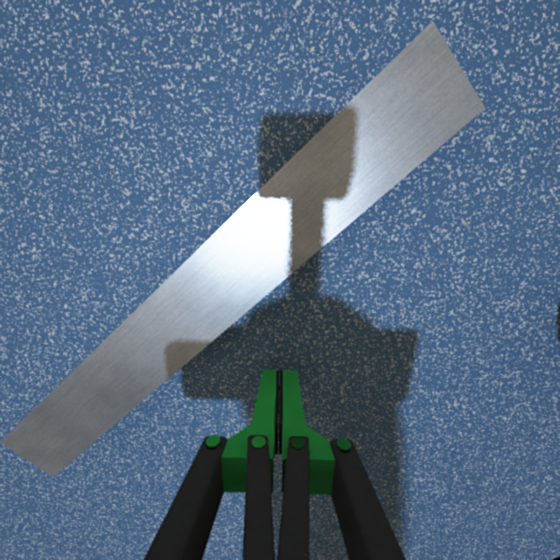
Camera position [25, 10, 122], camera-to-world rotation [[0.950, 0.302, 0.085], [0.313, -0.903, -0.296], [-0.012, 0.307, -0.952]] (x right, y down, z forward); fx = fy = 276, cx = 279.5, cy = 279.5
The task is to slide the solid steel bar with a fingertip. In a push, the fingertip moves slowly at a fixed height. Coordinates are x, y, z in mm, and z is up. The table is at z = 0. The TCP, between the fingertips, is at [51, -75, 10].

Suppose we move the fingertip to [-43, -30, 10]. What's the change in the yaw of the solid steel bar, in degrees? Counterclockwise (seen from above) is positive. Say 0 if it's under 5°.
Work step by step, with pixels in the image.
The push goes from [279, 383] to [96, 234].
In the image, it goes mostly left.
The center of mass is at [197, 303].
The push's line passes below the center of mass.
Pushing left, below the center of mass, turns it clockwise.
Answer: -29

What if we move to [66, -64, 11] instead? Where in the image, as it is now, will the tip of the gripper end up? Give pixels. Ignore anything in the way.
[316, 374]
